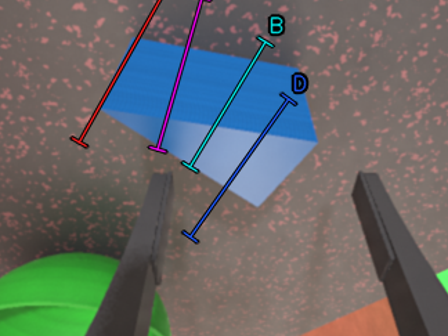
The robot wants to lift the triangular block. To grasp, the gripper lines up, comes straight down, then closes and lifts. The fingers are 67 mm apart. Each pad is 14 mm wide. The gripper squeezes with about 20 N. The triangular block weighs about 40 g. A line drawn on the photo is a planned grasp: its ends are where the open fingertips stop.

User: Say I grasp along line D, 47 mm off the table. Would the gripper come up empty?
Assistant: Yes.
